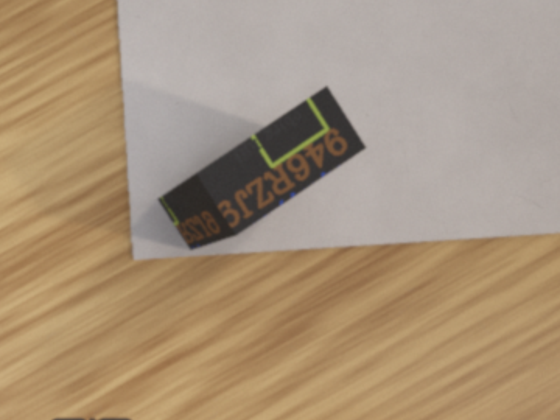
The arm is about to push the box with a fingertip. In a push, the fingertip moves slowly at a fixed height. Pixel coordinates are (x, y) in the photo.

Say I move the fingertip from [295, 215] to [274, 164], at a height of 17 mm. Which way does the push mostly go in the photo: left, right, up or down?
up

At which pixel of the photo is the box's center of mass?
[252, 175]

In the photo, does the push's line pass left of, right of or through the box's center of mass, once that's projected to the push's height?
Right of it

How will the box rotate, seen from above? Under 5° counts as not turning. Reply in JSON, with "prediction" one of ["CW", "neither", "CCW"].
{"prediction": "CCW"}
